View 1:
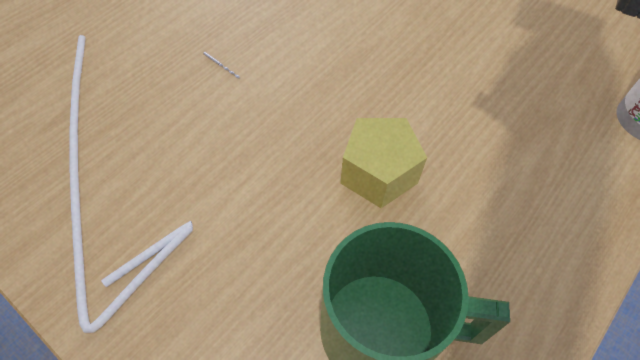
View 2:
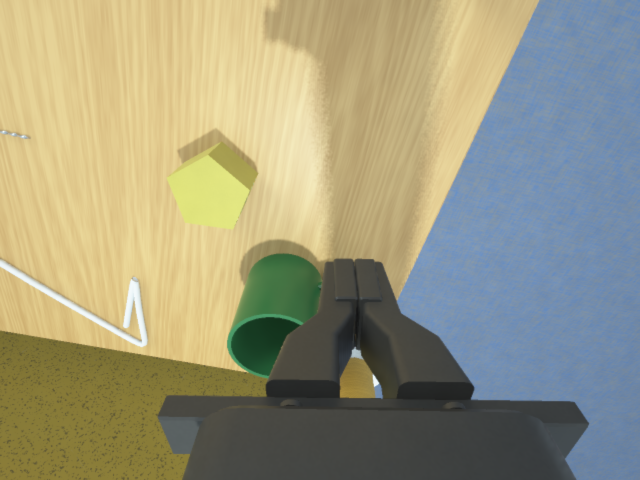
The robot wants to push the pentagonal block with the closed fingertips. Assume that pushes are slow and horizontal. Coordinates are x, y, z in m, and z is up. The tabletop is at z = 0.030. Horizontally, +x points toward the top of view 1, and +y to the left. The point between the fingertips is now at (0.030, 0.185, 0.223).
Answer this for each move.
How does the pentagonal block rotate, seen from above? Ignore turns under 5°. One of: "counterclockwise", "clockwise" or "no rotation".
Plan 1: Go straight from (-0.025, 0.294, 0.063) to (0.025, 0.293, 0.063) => no rotation
